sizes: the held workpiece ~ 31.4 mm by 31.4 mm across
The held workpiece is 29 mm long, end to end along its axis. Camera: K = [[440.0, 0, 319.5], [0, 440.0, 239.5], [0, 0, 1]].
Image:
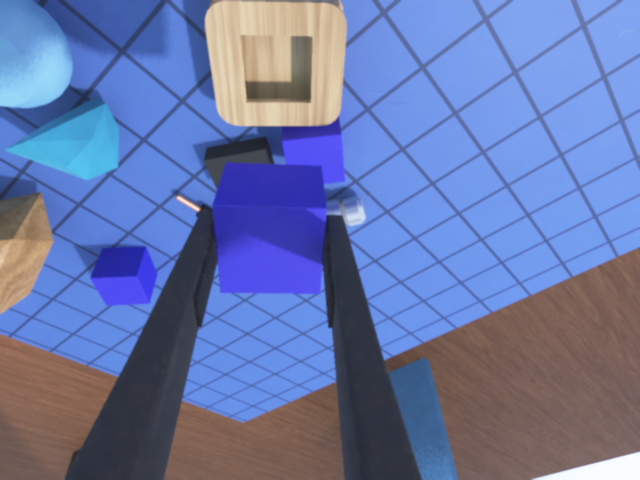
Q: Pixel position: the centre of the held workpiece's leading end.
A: [274, 205]
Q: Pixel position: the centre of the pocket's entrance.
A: [277, 70]
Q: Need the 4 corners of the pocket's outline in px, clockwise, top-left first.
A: [240, 35], [312, 36], [311, 102], [246, 102]
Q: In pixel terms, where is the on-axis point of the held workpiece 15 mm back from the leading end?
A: [272, 228]
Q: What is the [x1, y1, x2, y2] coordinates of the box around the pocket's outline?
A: [240, 35, 312, 102]
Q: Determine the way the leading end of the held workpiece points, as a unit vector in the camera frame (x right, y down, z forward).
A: [-0.05, -0.55, 0.83]
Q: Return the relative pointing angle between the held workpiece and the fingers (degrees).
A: 0.0 degrees
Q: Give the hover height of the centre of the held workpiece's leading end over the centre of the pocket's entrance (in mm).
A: 89.8 mm
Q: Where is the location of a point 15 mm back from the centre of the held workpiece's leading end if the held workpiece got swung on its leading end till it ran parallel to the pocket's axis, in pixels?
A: [273, 235]
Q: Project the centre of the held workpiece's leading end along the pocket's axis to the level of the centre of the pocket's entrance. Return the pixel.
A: [278, 85]
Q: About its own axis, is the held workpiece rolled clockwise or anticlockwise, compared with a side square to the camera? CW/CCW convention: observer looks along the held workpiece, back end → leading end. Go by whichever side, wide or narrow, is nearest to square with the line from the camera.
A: anticlockwise
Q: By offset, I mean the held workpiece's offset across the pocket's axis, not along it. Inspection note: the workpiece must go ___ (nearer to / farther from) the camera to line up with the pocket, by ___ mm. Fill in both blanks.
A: Nearer to, 7.3 mm
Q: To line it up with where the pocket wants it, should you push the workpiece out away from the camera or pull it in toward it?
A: Pull in
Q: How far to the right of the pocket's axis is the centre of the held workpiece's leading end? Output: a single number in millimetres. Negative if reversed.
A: +0.6
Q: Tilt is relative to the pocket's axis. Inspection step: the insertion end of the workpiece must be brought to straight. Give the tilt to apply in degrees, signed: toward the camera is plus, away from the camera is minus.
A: 11.7°
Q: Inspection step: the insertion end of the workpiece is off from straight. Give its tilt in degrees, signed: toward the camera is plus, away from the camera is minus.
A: -11.7°
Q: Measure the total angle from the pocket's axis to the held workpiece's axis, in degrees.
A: 11.8 degrees
